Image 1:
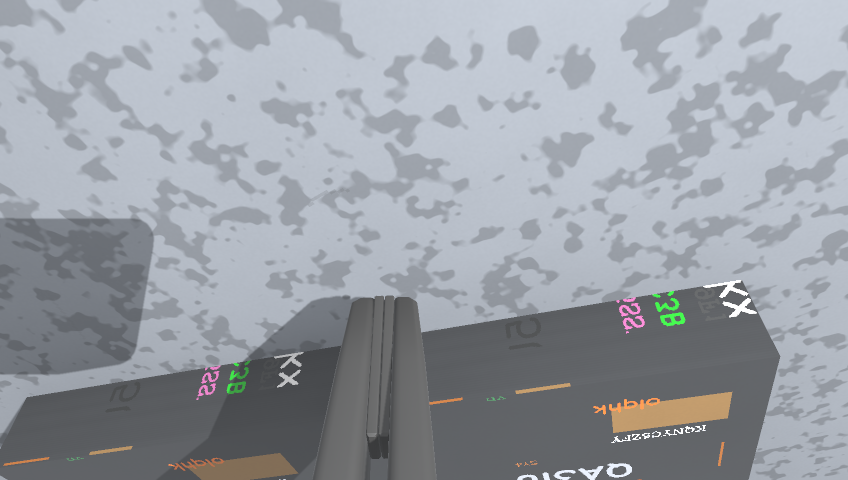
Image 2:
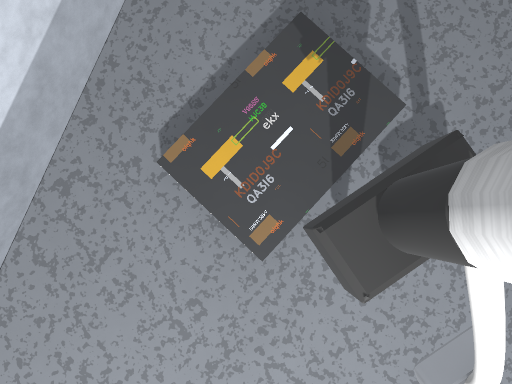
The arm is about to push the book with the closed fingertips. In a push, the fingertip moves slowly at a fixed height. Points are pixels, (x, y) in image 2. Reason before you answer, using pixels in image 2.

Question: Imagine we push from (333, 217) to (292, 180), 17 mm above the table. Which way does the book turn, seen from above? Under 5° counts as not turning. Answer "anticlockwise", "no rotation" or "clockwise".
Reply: Center of mass: (281, 135)
Looking along the push, its line passes 26 mm left of the center of mass.
Pushing on the left turns it clockwise.
Answer: clockwise
